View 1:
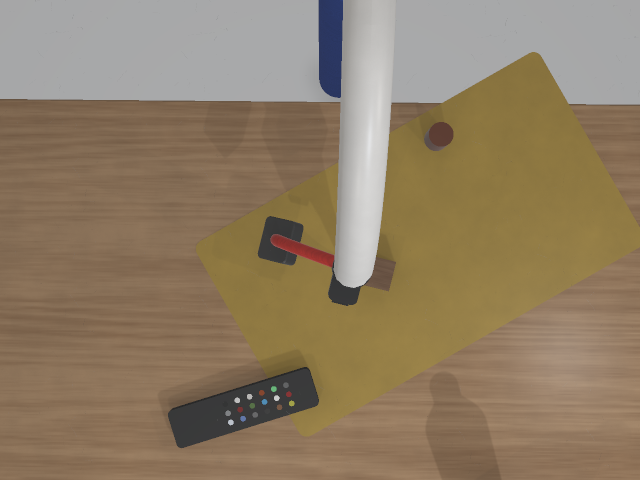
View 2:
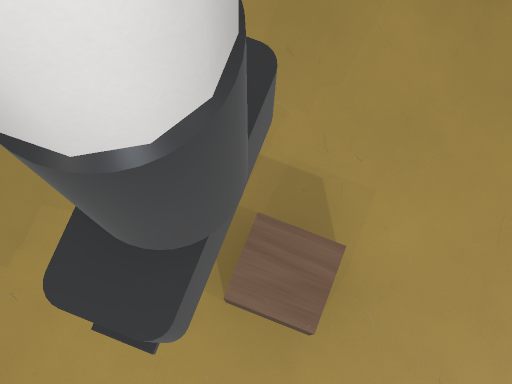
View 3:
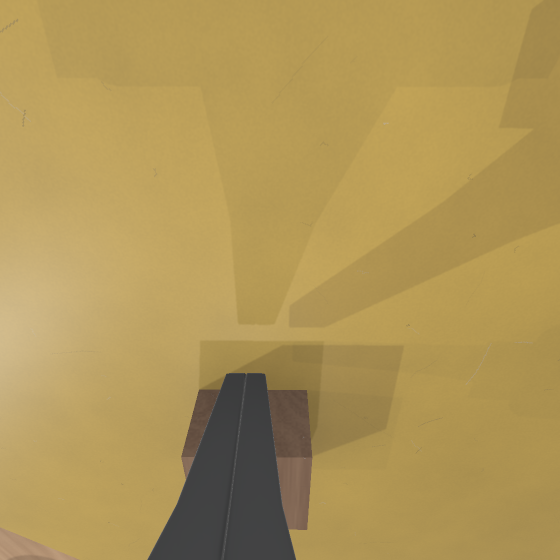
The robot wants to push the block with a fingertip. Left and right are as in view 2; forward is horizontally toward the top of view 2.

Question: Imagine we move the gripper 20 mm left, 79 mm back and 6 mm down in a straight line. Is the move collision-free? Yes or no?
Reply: Yes
